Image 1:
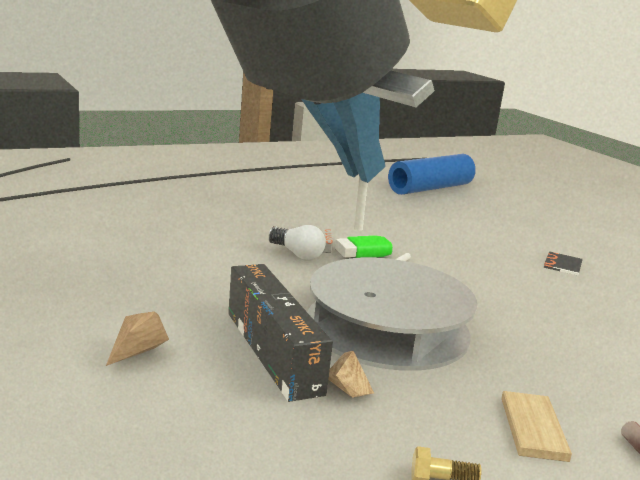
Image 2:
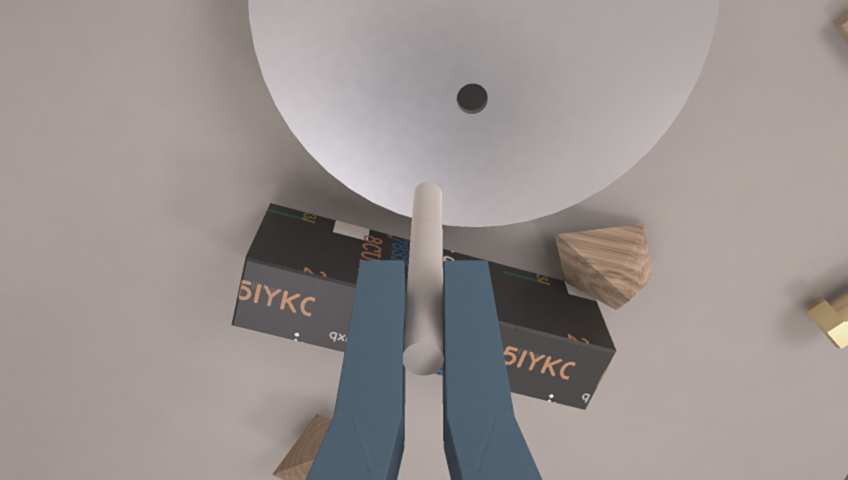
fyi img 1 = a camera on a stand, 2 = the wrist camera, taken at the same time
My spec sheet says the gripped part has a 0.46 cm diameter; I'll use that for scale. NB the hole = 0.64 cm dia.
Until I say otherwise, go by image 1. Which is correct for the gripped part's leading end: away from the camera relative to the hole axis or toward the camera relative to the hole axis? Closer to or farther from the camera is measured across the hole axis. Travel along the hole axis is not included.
away
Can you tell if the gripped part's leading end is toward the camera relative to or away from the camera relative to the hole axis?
away
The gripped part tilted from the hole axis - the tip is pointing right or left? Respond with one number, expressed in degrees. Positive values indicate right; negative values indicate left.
+1
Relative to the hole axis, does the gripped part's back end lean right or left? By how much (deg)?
left, 1°
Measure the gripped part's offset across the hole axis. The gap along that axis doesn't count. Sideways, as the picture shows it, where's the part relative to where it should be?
Too far left
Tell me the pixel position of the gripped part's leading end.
(358, 229)
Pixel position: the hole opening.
(370, 294)
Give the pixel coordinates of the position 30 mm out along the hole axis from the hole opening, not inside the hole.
(377, 242)
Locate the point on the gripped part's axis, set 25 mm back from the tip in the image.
(363, 182)
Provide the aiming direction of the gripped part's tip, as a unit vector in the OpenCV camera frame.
[-0.08, 0.93, 0.35]
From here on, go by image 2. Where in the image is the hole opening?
(472, 98)
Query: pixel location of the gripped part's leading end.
(427, 194)
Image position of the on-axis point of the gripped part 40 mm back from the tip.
(423, 342)
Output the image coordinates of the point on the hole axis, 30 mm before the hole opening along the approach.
(483, 150)
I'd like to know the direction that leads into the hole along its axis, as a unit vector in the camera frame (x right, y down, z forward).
[0.00, -0.47, 0.89]
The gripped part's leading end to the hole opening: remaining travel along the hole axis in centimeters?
3.50 cm
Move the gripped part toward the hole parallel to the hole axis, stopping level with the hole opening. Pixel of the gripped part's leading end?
(426, 125)
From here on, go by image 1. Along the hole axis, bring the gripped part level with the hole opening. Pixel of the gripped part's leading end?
(350, 290)
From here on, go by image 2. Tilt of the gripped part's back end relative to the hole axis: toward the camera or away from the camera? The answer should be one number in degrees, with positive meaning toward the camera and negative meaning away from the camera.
-1
